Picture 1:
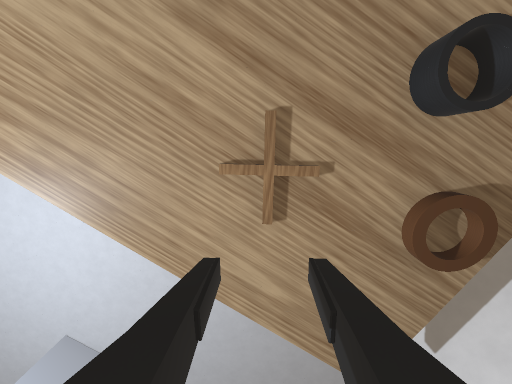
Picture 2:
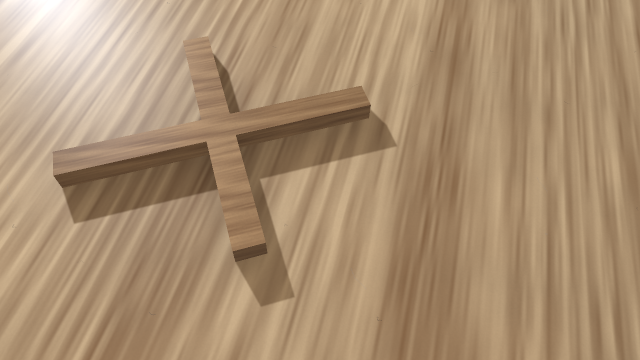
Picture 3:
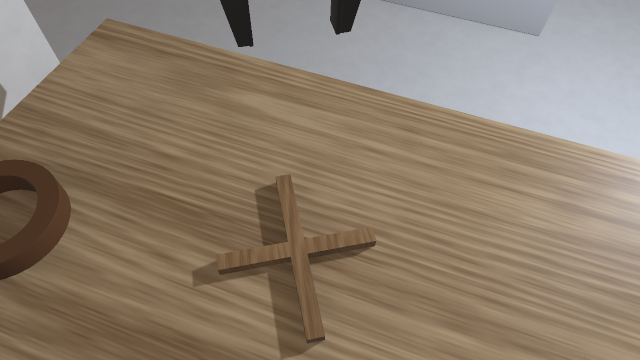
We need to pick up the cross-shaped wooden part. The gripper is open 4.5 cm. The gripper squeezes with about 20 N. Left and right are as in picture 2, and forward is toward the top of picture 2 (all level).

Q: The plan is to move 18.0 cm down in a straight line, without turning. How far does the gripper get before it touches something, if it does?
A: All the way
